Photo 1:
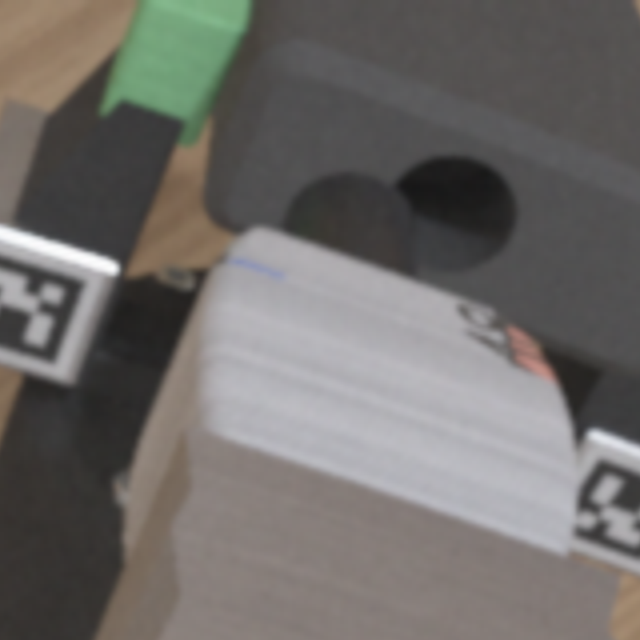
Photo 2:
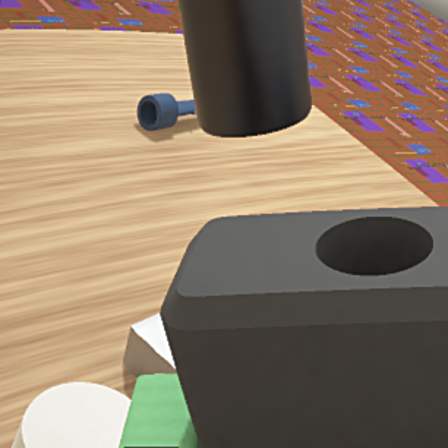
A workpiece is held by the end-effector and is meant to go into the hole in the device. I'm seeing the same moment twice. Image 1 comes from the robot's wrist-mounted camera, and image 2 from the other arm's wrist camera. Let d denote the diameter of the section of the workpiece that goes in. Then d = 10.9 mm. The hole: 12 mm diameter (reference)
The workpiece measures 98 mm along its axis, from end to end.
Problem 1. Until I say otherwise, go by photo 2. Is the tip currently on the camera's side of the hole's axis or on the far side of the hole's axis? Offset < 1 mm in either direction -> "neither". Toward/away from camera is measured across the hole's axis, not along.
Far side
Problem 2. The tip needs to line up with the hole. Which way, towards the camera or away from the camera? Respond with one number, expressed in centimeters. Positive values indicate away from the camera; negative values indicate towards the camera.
-0.3
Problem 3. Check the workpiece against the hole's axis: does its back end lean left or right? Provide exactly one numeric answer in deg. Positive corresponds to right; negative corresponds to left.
-1
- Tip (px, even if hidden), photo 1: (348, 228)
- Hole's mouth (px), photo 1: (450, 214)
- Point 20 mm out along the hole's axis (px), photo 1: (464, 318)
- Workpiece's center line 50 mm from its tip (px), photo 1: (348, 585)
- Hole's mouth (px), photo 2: (374, 243)
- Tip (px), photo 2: (255, 117)
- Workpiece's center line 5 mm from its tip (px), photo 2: (248, 67)
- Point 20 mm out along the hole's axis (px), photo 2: (364, 50)
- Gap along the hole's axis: 1.4 cm
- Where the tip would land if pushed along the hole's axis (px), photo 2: (272, 242)
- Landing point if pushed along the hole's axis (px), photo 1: (346, 162)
